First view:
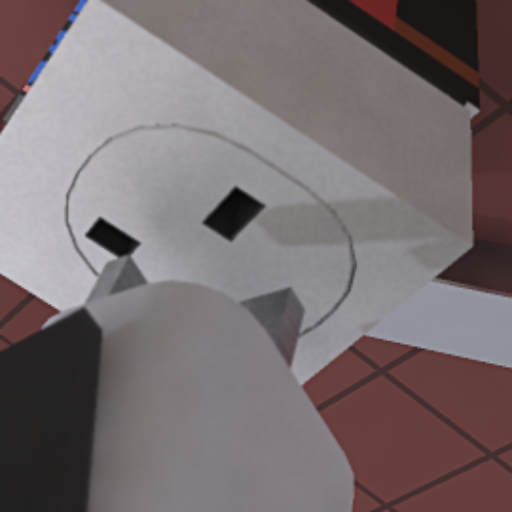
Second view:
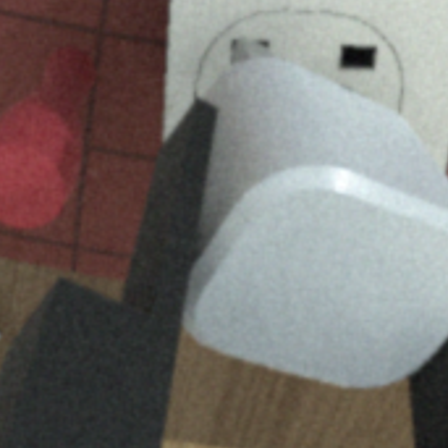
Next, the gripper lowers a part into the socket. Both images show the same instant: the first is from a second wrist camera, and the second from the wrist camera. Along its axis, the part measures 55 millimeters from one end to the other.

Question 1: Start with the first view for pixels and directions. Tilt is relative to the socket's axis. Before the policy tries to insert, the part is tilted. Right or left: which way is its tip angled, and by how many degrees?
Right, 3 degrees

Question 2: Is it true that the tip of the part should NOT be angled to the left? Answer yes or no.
no

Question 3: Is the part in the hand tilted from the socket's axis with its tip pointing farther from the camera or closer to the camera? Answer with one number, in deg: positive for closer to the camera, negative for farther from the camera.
-4

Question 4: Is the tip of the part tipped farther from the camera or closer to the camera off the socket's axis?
Farther

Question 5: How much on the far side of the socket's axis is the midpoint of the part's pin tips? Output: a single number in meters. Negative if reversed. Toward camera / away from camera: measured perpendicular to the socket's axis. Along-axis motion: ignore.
0.0025

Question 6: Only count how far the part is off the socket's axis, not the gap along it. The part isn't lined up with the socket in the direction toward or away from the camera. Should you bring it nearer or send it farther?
Nearer

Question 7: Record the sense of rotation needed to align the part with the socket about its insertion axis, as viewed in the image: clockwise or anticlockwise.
anticlockwise

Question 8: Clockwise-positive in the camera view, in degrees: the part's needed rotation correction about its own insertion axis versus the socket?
-26°
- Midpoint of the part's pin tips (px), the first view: (226, 316)
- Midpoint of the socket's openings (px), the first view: (205, 243)
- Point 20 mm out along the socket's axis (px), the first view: (173, 347)
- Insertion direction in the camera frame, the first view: [0.26, -0.52, 0.82]
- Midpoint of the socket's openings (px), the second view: (300, 98)
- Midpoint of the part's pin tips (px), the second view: (274, 115)
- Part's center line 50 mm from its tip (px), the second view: (338, 275)
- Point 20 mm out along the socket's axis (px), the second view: (313, 139)
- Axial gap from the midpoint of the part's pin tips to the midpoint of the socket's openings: 0.0099 m
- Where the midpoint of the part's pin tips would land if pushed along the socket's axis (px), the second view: (270, 95)
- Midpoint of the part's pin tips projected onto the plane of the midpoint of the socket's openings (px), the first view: (239, 267)
